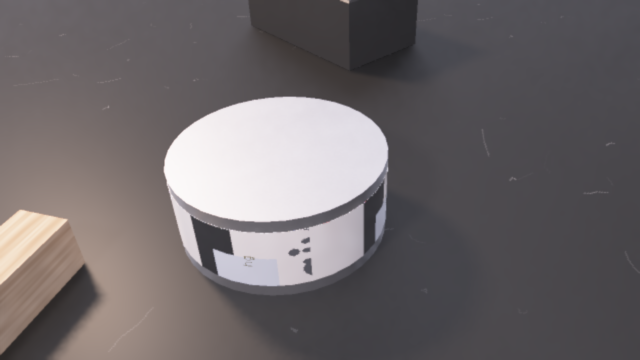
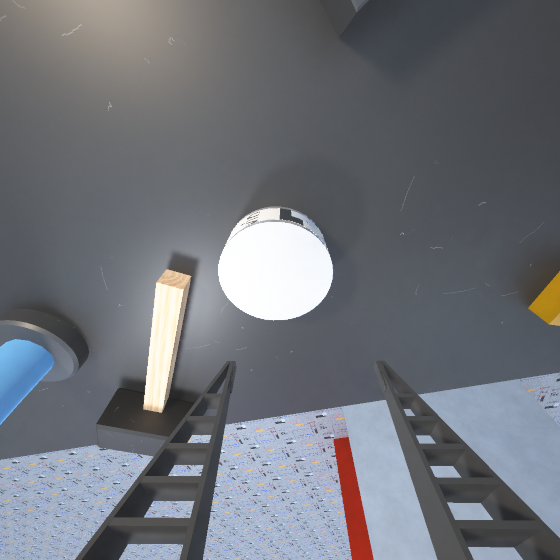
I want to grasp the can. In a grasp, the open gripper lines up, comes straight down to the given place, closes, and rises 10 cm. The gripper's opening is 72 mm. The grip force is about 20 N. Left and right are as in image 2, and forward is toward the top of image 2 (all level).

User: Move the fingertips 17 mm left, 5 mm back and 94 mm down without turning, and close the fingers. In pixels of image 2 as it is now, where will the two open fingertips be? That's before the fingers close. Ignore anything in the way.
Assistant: [234, 278] and [319, 277]

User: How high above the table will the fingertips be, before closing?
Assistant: 15 mm

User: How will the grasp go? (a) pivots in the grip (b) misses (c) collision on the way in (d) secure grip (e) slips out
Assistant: c
